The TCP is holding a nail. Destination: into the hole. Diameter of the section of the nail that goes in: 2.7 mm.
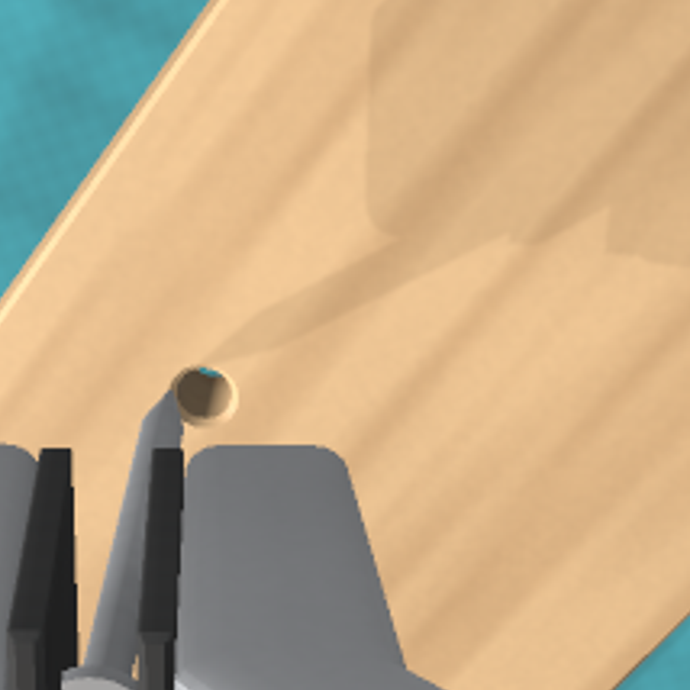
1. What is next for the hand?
Swing the nail's rear end 7° to the near side, pivoting on its tip. Move the nail 2.1 mm right and 0.5 mm to the far side. Then push it straight in.
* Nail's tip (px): [170, 392]
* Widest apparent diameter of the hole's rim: 56 px
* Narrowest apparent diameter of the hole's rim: 50 px
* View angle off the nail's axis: 34°
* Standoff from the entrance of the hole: 1.7 mm
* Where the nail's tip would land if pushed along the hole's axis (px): [173, 381]
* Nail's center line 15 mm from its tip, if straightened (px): [138, 506]
